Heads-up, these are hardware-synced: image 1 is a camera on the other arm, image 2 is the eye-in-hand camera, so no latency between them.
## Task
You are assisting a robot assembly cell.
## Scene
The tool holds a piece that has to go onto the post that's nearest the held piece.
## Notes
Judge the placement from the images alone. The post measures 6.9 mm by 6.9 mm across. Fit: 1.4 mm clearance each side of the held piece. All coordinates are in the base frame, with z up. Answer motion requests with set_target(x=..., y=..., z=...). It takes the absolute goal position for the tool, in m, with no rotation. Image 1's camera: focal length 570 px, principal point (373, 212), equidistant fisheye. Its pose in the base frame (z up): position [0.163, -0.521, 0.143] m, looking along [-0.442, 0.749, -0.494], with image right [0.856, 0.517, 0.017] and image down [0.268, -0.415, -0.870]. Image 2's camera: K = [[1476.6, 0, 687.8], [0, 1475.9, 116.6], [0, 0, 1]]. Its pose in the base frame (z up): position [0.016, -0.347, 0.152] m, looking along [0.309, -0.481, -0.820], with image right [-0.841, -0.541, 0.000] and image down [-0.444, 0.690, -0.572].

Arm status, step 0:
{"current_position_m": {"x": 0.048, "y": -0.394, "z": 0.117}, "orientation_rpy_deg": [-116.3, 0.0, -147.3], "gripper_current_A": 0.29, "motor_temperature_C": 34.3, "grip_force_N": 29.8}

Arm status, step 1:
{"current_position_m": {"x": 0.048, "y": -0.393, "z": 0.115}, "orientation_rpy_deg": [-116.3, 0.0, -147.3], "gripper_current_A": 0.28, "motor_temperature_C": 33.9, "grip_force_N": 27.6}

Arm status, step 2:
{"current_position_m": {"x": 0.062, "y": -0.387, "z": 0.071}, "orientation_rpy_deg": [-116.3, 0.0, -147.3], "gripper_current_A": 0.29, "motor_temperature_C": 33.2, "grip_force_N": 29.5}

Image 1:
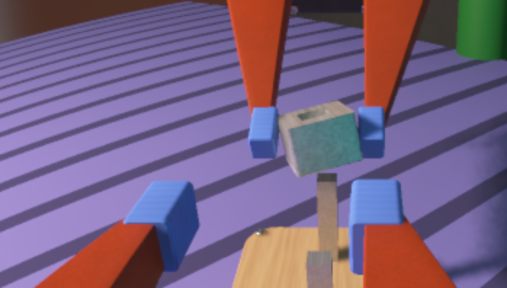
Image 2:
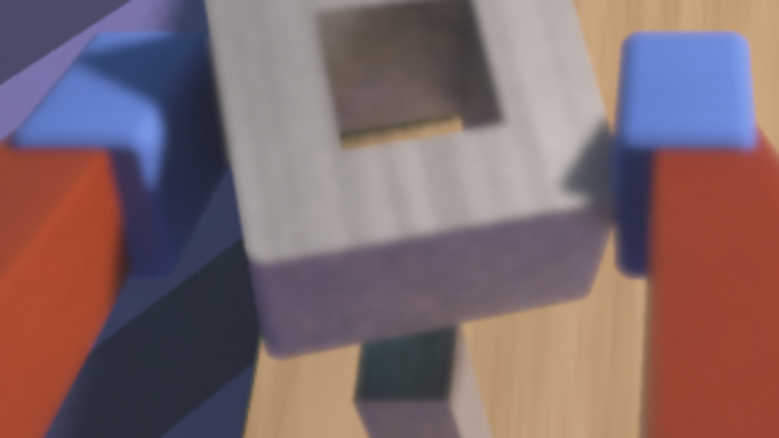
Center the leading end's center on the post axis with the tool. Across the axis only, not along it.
set_target(x=0.058, y=-0.380, z=0.071)
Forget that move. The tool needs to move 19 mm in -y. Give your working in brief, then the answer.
Now at {"x": 0.062, "y": -0.387, "z": 0.071}
Move by {"x": 0.000, "y": -0.019, "z": 0.000}
x: 0.062 + 0.000 = 0.062
y: -0.387 - 0.019 = -0.406
z: 0.071 + 0.000 = 0.071
Final answer: set_target(x=0.062, y=-0.406, z=0.071)
